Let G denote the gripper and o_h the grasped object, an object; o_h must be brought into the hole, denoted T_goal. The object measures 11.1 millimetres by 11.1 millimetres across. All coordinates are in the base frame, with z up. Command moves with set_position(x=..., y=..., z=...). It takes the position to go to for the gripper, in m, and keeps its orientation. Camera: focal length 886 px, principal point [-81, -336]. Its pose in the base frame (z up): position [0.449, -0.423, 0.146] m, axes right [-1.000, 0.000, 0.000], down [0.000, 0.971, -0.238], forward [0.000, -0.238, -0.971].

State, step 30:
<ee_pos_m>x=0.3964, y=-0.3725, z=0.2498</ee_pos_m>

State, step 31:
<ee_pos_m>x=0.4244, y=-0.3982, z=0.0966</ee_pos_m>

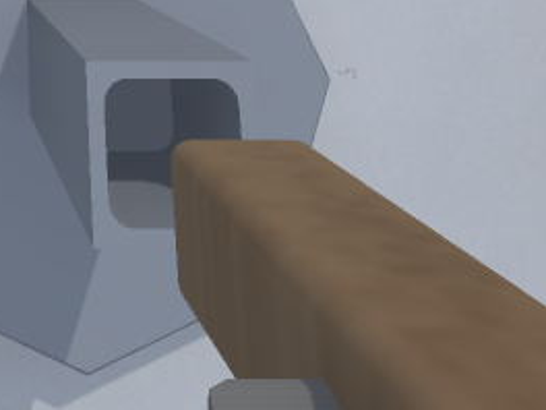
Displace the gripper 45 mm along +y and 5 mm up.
set_position(x=0.4244, y=-0.3532, z=0.1016)
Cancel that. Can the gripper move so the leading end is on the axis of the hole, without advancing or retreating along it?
set_position(x=0.4254, y=-0.3986, z=0.0966)
